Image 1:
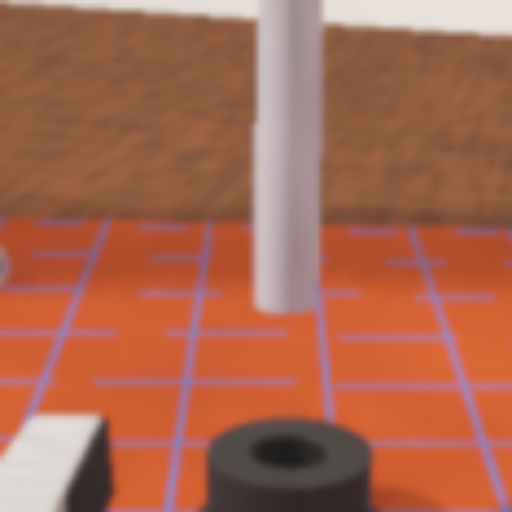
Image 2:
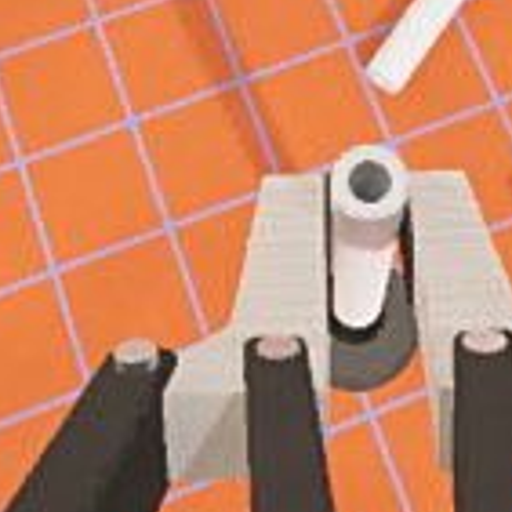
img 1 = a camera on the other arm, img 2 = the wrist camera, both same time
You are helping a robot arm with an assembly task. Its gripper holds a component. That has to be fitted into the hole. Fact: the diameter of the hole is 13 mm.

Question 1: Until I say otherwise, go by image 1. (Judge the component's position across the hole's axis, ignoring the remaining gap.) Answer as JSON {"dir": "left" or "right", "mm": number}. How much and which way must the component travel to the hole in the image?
{"dir": "right", "mm": 1.1}
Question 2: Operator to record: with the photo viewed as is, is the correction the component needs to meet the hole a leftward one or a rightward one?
Rightward
